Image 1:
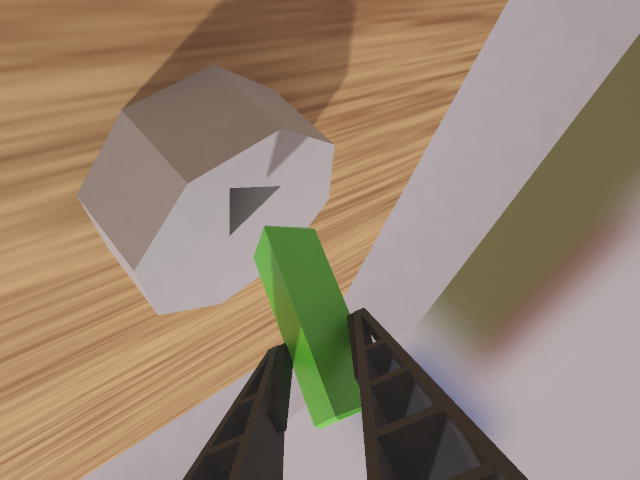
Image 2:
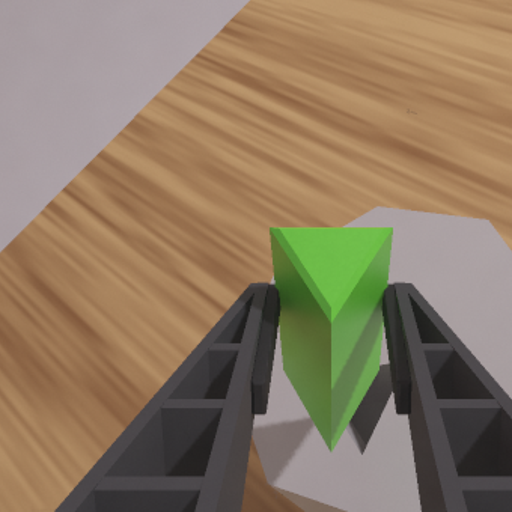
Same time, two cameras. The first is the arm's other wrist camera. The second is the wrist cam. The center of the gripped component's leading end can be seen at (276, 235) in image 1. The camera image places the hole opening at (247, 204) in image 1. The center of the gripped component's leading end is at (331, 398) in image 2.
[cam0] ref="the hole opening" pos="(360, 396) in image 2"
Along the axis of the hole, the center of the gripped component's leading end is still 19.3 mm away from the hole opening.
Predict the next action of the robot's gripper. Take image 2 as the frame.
Tilt the gripped component's rear end 21° left, pivoting on its tip. Move the gripped component 8.3 mm up in the image. Then push it straight in.
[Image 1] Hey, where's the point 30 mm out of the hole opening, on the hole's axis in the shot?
(306, 266)
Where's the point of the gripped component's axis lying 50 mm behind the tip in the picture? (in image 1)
(338, 397)
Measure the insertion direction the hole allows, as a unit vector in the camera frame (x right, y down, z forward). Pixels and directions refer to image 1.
[-0.65, -0.66, 0.37]
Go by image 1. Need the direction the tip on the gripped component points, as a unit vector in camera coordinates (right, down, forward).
[-0.36, -0.87, 0.33]
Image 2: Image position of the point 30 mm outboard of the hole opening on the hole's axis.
(314, 342)
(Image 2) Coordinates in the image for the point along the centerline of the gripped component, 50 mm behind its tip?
(331, 272)
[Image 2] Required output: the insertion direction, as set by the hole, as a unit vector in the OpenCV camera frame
[0.35, 0.61, 0.71]
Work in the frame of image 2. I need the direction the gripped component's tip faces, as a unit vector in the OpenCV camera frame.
[0.00, 0.67, 0.74]
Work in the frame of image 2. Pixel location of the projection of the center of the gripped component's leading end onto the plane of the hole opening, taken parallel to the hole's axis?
(360, 430)
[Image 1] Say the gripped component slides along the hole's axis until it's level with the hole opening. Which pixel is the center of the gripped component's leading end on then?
(238, 194)
